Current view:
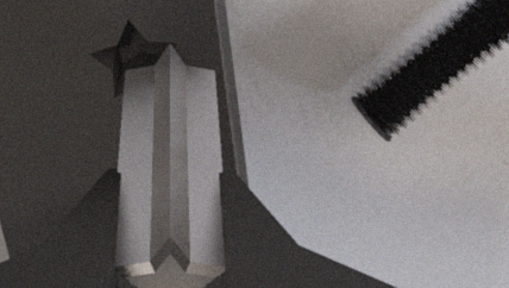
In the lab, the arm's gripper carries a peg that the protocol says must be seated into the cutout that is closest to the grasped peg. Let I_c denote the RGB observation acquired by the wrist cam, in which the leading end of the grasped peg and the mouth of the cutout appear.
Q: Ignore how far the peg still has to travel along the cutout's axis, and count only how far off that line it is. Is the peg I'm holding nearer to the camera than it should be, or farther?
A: It's farther than it should be.

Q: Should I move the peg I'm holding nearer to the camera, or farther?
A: I should move it nearer.

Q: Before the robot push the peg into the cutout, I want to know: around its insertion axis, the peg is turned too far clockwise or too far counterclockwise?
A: Too far clockwise

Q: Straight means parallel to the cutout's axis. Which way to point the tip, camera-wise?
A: Away from the camera.

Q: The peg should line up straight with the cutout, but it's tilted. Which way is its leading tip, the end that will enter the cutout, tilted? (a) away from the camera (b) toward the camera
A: b

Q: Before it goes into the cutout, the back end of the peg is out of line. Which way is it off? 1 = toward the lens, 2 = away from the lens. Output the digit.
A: 2

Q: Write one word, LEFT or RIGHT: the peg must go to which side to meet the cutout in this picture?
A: LEFT
